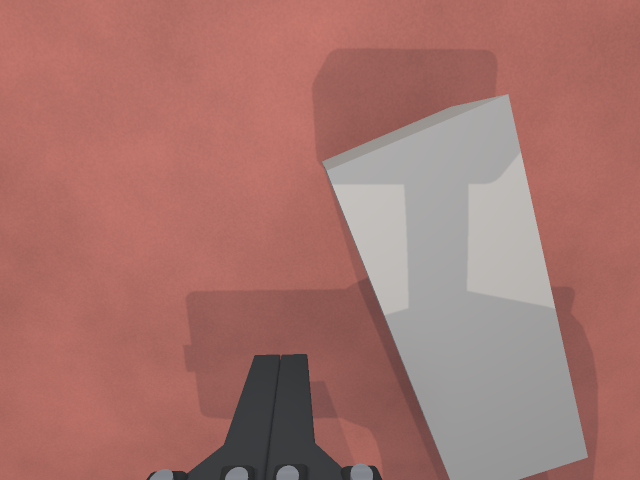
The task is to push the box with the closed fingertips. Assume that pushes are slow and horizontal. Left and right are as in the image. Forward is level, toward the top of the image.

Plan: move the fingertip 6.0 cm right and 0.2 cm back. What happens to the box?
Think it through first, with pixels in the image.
The push goes from [281, 382] to [454, 383].
In the image, it goes mostly right.
The center of mass is at [454, 309].
The push's line passes below the center of mass.
Pushing right, below the center of mass, turns it counterclockwise.
Answer: It slides, and turns counterclockwise by about 25° (seen from above).
